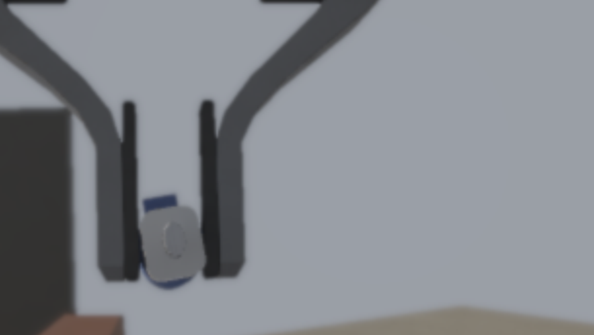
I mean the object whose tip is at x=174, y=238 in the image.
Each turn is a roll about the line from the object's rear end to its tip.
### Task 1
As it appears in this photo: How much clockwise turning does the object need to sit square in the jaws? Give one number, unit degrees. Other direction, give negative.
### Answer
9
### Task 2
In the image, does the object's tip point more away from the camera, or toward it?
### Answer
Toward
